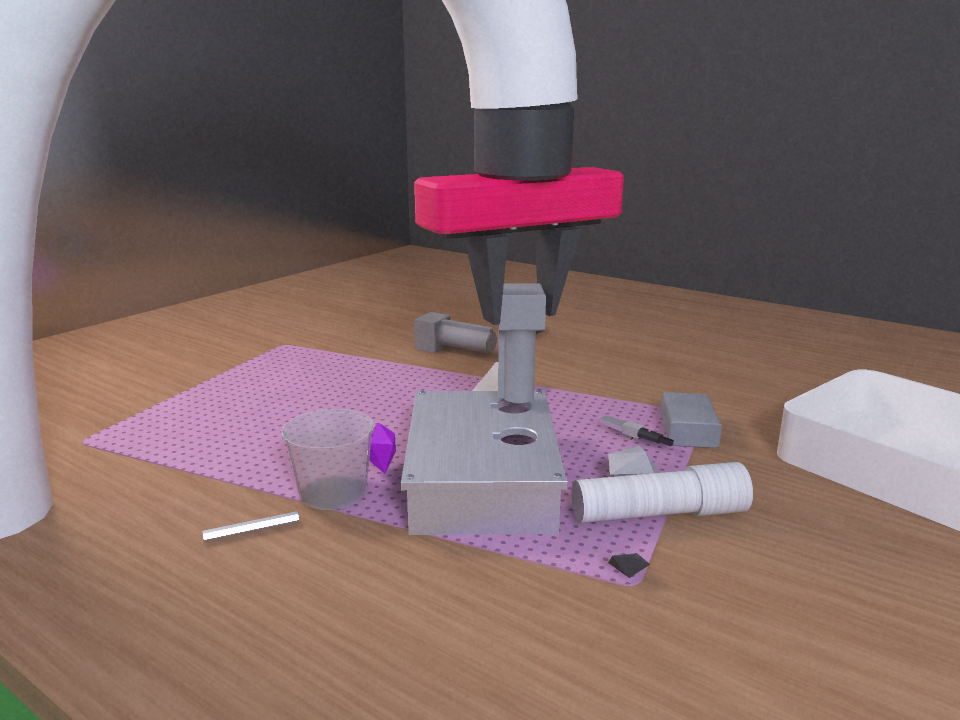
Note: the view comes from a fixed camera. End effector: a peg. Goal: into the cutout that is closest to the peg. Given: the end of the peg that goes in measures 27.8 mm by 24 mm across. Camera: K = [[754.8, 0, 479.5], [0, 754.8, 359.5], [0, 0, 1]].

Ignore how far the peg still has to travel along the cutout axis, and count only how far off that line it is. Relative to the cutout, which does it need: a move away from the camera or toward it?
toward

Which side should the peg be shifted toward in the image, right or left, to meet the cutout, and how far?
Left, 3.5 mm
